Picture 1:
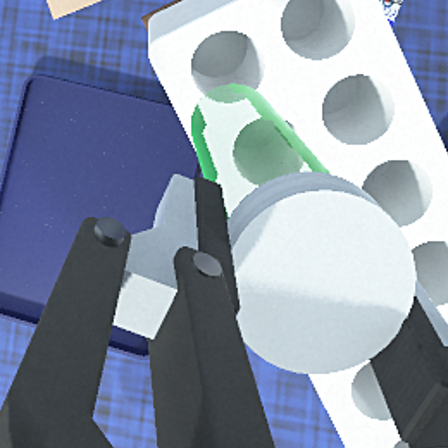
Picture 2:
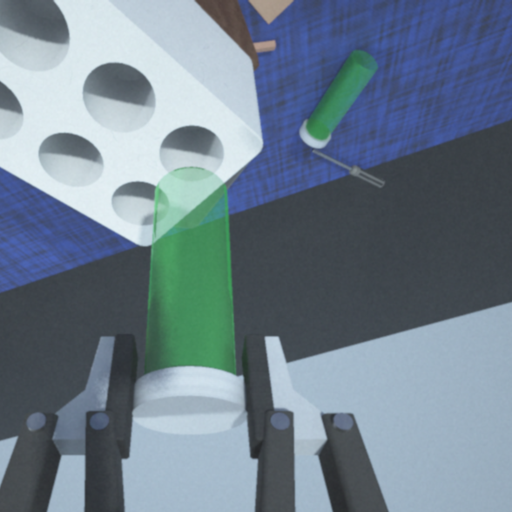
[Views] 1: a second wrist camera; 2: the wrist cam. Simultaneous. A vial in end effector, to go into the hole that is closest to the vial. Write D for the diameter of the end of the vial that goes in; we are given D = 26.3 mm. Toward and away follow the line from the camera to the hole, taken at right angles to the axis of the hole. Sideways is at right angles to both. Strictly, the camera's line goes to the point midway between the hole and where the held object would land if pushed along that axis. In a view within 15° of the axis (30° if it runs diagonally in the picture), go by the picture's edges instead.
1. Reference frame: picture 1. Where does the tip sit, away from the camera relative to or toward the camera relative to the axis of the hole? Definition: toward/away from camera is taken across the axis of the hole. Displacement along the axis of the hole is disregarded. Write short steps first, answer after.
Picture 1: tip at (232, 124), hole at (227, 67)
Picture 2: tip at (191, 194), hole at (191, 154)
Let g be the gap along the axis, d the offset away from picture 1's camera, and s the offset to the right in picture 1
s ≈ -7.5 mm
In picture 1 it looks 15.9 mm out along the axis: 0.27 g + 0.96 d + 0.06 s = 15.9
In picture 2 it looks 13.3 mm out along the axis: 0.6 g - 0.52 d + 0.6 s = 13.3
Solving: g = 35.7 mm, d = 7.0 mm
Answer: Away
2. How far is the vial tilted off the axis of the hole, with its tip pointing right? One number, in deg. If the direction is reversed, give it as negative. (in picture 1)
-2
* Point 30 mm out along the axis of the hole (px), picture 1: (241, 89)
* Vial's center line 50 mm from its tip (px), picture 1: (270, 193)
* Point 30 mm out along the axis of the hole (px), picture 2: (191, 204)
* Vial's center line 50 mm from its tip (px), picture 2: (190, 310)
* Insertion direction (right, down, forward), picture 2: [0.00, -0.85, 0.52]
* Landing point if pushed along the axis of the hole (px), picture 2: (190, 133)
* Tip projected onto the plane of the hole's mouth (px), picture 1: (217, 92)
